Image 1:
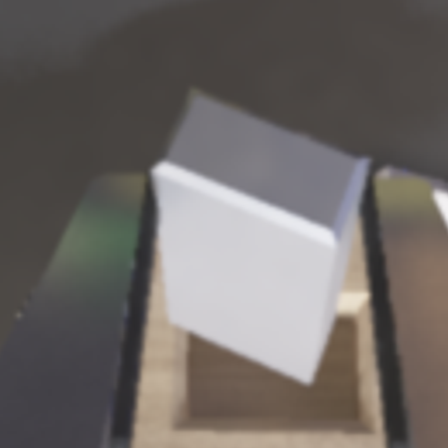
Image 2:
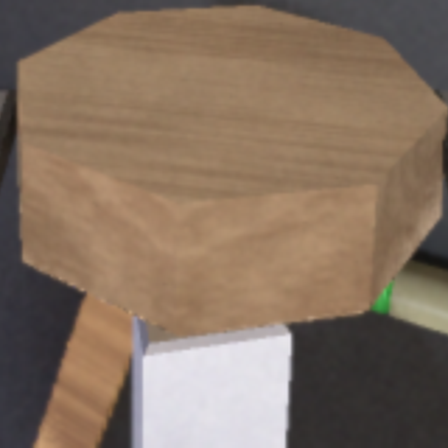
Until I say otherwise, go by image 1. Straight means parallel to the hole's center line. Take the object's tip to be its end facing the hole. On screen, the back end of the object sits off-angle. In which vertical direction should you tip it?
Down

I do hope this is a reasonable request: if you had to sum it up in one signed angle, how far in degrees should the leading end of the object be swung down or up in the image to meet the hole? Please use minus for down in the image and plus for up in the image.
+7°

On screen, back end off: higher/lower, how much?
Higher, 7°

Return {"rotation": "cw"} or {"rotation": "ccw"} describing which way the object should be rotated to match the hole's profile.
{"rotation": "ccw"}

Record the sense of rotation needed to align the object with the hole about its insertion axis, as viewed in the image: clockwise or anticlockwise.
anticlockwise

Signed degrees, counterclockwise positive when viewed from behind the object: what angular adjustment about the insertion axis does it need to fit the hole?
+22

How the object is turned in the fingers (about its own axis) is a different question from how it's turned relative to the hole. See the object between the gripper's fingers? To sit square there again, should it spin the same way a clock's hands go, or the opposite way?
It should spin the opposite way to a clock's hands, by 22°.

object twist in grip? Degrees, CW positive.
+22°

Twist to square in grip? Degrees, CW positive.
-22°

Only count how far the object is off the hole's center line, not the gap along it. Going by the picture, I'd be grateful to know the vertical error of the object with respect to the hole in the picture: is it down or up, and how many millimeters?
Up, 3 mm

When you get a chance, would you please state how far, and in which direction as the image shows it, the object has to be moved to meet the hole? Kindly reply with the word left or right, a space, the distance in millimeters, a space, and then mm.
right 3 mm

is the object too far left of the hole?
yes

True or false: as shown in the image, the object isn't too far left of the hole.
False
